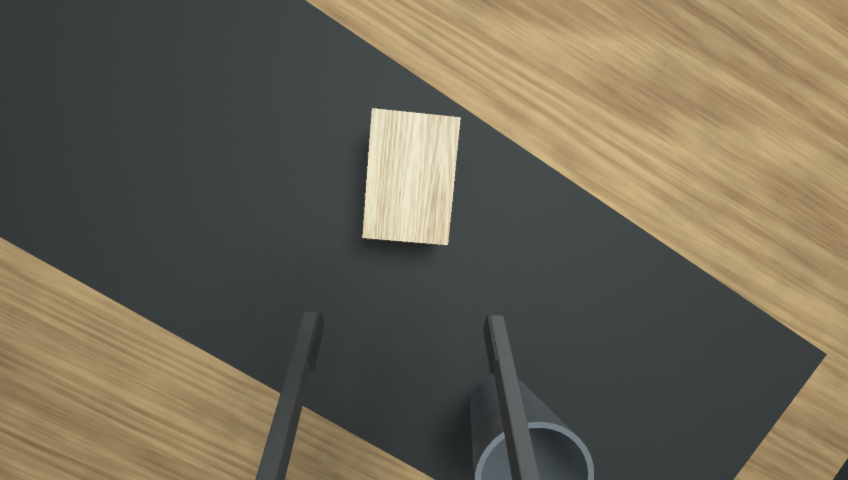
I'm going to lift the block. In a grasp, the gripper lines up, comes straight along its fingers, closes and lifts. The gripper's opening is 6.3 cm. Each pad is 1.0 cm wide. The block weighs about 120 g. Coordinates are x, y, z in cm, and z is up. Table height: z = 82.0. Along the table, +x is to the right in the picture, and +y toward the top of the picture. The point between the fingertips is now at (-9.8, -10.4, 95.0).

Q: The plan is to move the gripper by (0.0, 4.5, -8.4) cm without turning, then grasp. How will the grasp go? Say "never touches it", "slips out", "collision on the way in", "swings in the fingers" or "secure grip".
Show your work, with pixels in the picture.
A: Open fingertips: (353, 201) and (457, 204)
Their height above the table: 4.6 cm
Way in: clear.
The fingers overlap it by 0.6 cm from their tips.
Width at the pads: 5.2 cm
Once gripped, the pads press on it about 5° from head-on.
Weight: about 120 g
Center of mass: (410, 180)
The pads can hold that.
Answer: secure grip
